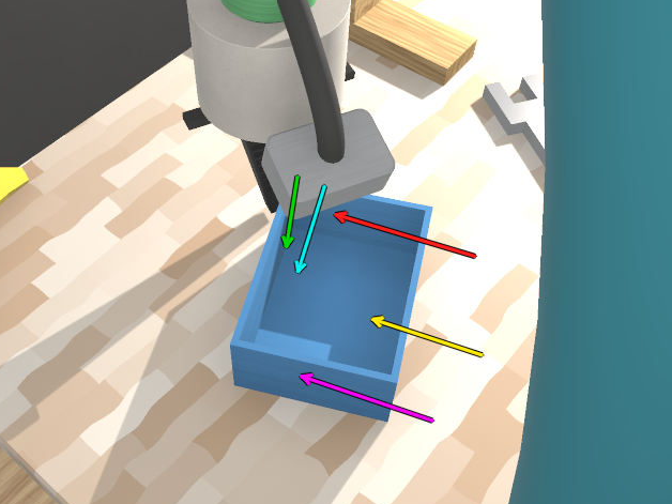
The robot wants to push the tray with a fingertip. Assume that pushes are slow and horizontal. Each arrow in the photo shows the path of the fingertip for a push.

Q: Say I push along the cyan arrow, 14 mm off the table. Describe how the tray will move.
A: It slides, and turns counterclockwise by about 25° (seen from above).

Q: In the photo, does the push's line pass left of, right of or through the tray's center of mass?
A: Left of it

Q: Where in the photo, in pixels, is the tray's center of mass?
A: (334, 299)

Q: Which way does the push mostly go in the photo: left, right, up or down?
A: down

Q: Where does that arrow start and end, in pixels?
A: From (324, 186) to (298, 271)
